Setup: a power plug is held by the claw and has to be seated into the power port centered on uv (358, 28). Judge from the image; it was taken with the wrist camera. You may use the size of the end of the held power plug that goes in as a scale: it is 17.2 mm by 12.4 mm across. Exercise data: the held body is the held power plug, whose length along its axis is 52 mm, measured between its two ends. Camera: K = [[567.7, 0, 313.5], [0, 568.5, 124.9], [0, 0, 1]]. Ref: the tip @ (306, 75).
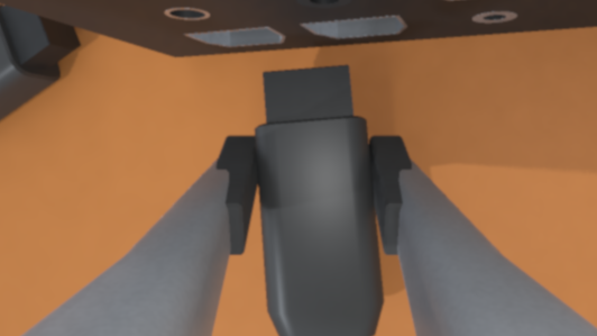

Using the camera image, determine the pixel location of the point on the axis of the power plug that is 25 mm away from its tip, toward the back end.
(316, 195)

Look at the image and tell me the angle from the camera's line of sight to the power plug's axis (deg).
77

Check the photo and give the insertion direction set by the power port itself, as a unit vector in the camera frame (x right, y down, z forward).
[0.00, -1.00, 0.07]

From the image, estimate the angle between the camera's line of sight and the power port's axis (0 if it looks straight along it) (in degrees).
77

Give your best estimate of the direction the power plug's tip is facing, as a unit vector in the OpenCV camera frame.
[-0.08, -0.99, 0.14]

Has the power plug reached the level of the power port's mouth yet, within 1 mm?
no

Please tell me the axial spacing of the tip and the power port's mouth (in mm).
8.1

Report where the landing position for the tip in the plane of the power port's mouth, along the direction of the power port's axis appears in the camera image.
(306, 36)

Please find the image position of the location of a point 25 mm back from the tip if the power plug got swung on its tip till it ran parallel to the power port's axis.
(306, 195)

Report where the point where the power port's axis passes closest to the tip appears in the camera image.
(358, 69)

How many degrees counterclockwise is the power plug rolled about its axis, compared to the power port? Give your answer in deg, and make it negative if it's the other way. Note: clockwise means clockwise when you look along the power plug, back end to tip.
-20

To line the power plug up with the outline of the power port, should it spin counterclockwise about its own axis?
yes

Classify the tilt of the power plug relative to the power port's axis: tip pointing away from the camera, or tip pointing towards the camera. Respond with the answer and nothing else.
away

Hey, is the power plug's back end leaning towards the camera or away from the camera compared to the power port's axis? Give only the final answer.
towards

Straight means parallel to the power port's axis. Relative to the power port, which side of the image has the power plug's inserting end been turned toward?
Left

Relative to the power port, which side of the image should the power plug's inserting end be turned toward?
Right

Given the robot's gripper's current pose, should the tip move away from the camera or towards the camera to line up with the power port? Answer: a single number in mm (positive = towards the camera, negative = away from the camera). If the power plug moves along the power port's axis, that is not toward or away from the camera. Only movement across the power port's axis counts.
+6.7

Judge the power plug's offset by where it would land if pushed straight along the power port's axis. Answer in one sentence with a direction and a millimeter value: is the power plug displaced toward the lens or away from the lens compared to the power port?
It is displaced 6.7 mm away from the lens.
